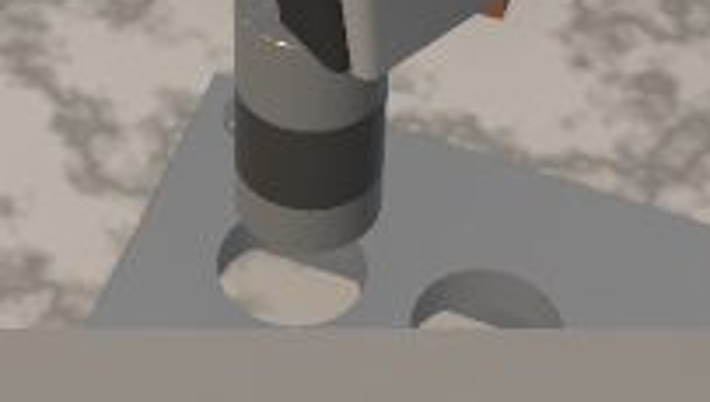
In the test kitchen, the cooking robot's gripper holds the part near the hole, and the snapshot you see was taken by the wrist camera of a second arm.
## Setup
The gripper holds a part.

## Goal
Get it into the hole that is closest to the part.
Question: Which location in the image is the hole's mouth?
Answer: (292, 265)
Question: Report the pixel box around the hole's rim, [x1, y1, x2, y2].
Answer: [217, 207, 367, 326]
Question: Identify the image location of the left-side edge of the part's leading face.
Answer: (234, 194)
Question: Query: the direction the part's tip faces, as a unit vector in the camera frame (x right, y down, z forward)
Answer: [0.07, 0.70, 0.71]
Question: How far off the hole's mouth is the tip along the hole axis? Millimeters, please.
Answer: 12 mm
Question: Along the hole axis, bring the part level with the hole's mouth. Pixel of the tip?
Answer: (300, 273)
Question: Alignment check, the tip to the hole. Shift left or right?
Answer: left
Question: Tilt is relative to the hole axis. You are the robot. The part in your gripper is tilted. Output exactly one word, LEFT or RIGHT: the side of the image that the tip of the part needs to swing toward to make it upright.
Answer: LEFT
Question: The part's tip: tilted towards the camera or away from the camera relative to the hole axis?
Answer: towards
